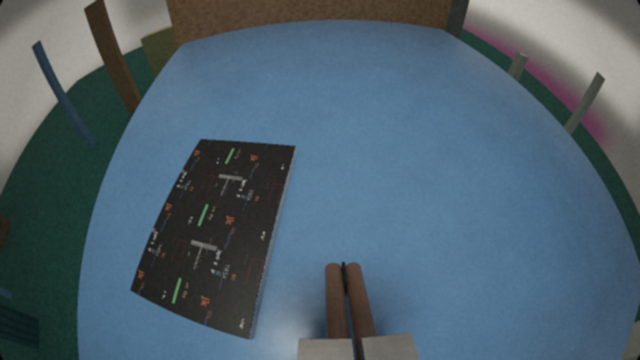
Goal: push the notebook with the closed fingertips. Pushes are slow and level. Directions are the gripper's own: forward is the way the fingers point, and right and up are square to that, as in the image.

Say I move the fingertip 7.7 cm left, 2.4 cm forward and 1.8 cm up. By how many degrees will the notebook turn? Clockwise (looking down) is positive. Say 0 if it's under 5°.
0

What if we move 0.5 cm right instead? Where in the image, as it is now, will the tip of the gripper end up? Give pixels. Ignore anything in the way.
(350, 268)

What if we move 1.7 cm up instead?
(344, 245)

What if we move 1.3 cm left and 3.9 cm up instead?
(322, 211)
